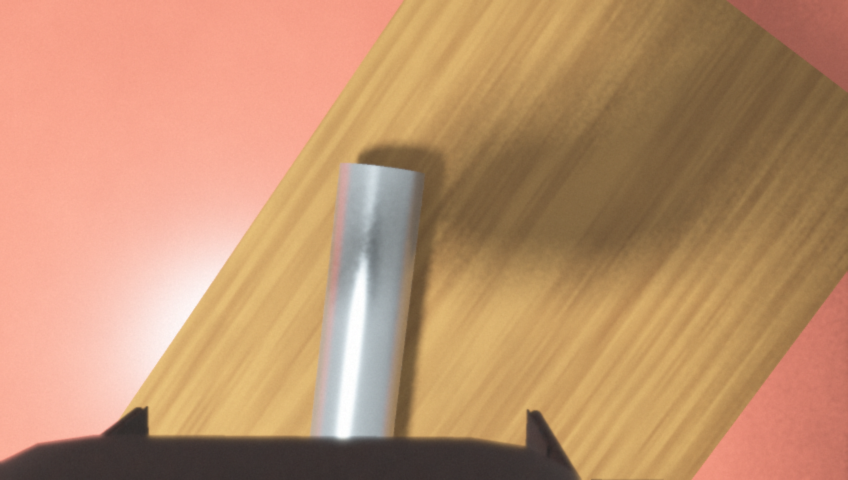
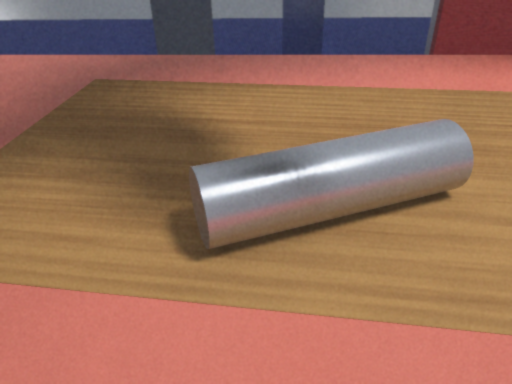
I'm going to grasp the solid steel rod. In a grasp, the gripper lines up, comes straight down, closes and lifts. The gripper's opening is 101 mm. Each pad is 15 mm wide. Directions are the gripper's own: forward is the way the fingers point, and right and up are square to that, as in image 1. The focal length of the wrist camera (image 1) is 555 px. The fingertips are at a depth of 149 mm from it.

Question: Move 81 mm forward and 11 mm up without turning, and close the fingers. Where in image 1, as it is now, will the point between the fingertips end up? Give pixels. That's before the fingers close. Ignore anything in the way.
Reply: [364, 326]

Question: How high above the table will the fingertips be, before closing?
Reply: 41 mm

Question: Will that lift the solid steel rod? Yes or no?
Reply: No

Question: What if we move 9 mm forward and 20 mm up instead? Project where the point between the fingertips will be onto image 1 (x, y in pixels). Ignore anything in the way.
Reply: [343, 352]

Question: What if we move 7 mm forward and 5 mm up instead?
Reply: [342, 405]
